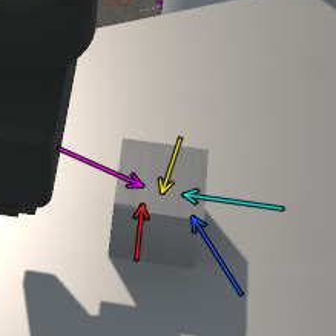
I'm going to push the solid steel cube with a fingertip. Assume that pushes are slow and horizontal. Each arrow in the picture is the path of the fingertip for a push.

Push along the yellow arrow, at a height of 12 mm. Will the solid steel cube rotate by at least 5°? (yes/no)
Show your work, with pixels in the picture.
The push goes from (180, 138) to (162, 192).
In the picture, it goes mostly down.
The center of mass is at (157, 203). Projected to the push's height, it's at (155, 215).
The push's line passes through the center of mass.
Pushing down, through the center of mass, slides it with almost no turn.
Answer: no
